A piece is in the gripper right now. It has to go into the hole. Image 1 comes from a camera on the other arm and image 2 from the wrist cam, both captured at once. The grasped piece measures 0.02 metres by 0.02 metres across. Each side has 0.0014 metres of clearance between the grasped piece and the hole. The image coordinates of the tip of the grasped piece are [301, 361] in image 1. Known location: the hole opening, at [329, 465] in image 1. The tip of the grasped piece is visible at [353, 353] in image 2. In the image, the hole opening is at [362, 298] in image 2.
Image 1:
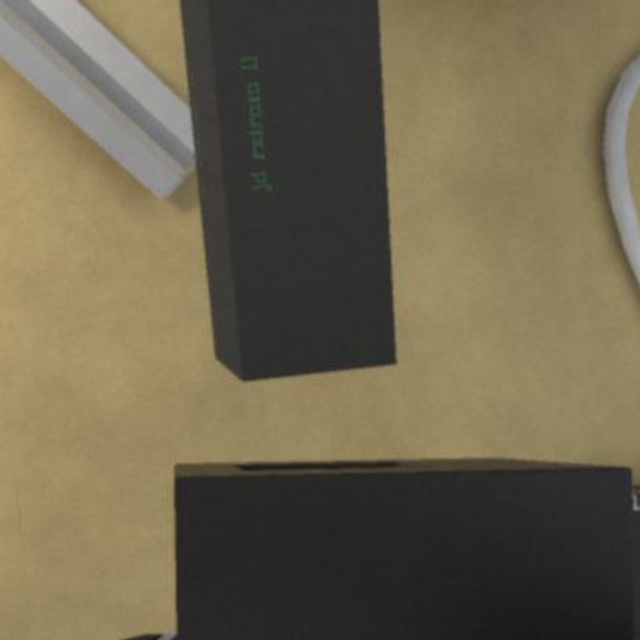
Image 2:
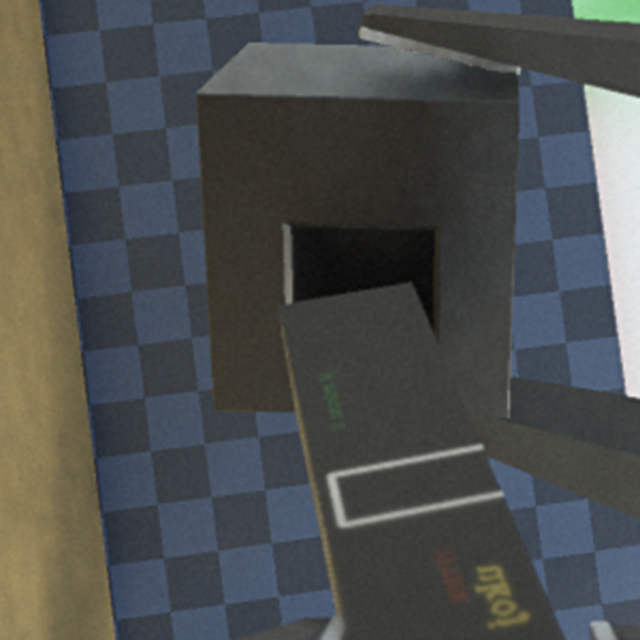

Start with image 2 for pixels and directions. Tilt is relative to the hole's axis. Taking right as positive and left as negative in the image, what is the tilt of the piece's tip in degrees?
-14°

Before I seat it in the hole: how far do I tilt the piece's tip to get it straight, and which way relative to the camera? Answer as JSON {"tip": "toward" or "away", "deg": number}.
{"tip": "away", "deg": 2}

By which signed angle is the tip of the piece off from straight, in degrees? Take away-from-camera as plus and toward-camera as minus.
-2°

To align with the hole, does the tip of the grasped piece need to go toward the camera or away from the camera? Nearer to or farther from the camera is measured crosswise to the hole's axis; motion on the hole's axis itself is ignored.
Toward

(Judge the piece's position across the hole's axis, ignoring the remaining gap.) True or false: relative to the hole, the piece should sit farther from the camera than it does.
False

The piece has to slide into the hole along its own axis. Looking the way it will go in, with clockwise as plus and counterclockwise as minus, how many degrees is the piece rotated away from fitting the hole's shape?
-7°

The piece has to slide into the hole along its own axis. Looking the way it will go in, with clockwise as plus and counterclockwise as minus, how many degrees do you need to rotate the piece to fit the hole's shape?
+7°

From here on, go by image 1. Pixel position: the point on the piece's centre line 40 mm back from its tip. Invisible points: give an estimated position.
[277, 42]

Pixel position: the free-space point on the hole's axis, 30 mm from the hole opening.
[327, 244]

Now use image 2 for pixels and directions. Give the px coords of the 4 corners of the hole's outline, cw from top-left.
[289, 228], [434, 231], [433, 365], [293, 362]

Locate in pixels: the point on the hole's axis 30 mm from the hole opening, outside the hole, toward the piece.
[343, 372]

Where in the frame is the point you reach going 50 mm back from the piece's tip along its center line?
[412, 547]

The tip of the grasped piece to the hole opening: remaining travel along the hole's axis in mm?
14 mm

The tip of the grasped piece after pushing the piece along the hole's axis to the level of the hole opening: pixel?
[362, 319]

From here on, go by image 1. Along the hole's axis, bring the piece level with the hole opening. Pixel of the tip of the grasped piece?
[303, 466]

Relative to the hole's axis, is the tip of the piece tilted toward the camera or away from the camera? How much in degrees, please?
Away, 14°

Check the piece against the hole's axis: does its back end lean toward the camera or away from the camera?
Toward
